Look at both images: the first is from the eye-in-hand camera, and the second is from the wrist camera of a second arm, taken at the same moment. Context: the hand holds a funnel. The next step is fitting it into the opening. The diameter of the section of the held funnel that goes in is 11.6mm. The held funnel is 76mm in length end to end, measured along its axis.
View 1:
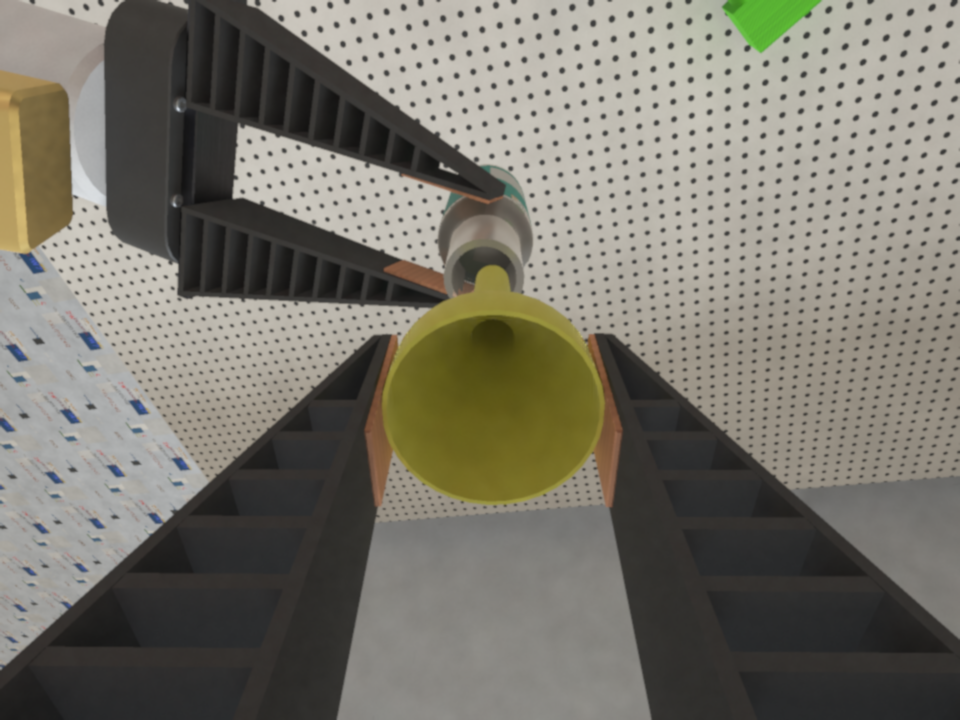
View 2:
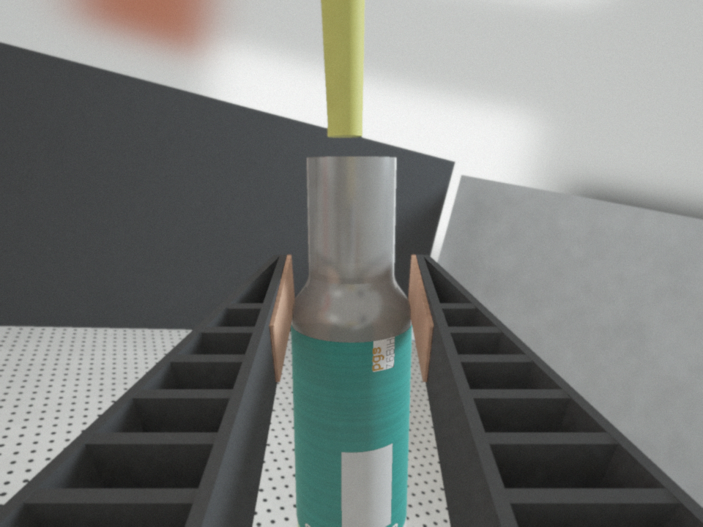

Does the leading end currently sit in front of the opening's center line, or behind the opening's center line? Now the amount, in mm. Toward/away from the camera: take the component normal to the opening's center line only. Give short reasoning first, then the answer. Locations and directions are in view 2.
View 2: leading end at (345, 136), opening at (351, 157)
View 1: leading end at (492, 281), opening at (483, 278)
Let g be the gap along the axis, d the offset away from view 2's camera, and s the offset to the right in view 2
s ≈ -1.6 mm
In view 2 it looks 5.6 mm out along the axis: 1.0 g - 0.03 d = 5.6
In view 1 it looks 2.4 mm across the axis (right is positive): 0.98 d - 0.2 s = 2.4
Solving: g = 5.7 mm, d = 2.1 mm
Answer: 2.1 mm behind

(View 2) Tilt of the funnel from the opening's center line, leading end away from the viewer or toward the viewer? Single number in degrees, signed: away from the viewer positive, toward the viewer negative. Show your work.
Leading end at (345, 136)
30 mm back along its center line: (342, 13)
If it were straight, that would be at (344, 13)
The difference has a component of 0.1 px toward the viewer
At about 1.35 px/mm, that's 0.1 / 1.35 = 0.1 mm
Its back end leans asin(0.1 / 30) = 0° that way
Answer: 0
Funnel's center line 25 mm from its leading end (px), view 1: (492, 311)
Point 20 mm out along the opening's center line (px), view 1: (483, 302)
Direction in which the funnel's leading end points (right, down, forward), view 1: [0.02, -0.42, 0.91]
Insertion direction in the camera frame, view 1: [0.02, -0.43, 0.90]
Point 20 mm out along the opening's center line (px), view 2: (351, 77)
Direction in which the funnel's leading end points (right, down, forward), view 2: [0.02, 0.98, 0.21]
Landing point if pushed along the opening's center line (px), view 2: (345, 158)
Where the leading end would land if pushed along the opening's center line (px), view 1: (492, 275)
